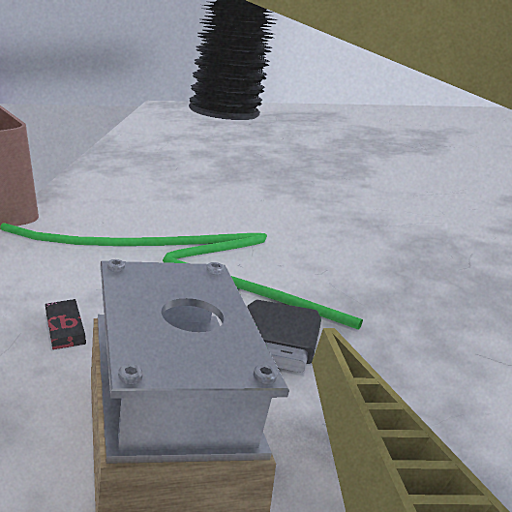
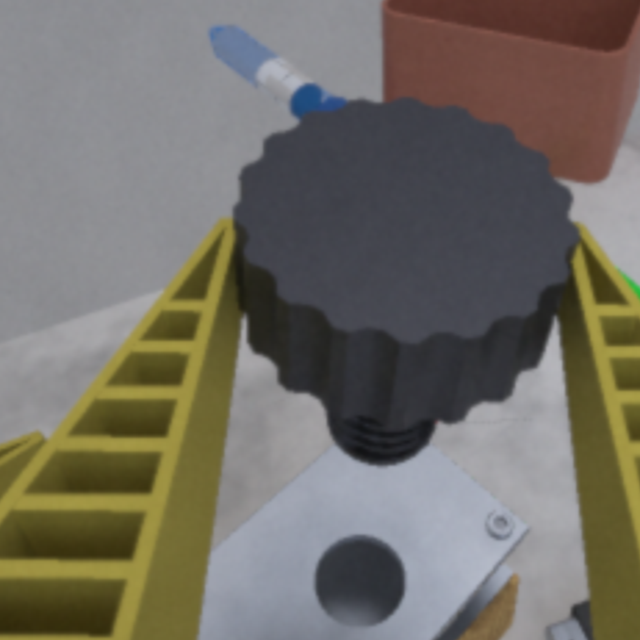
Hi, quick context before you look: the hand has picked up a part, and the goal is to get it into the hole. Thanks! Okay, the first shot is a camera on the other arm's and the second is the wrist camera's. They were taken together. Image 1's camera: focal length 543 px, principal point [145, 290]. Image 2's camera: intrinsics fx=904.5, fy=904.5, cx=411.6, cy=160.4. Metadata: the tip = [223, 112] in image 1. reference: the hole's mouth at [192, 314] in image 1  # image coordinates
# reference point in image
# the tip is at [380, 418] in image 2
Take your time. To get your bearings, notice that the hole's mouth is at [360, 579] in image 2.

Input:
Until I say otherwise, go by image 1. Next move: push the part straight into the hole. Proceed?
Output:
Yes. It's lined up and straight, so slide it straight in.
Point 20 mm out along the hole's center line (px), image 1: [200, 260]
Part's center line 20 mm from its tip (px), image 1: [236, 30]
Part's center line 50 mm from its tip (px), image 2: [406, 220]
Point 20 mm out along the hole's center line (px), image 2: [365, 537]
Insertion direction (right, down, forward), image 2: [-0.09, 0.75, 0.66]
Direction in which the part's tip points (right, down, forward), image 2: [-0.09, 0.75, 0.66]
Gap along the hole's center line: 64.9 mm
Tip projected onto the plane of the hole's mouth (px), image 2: [359, 579]
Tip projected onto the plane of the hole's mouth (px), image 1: [192, 314]
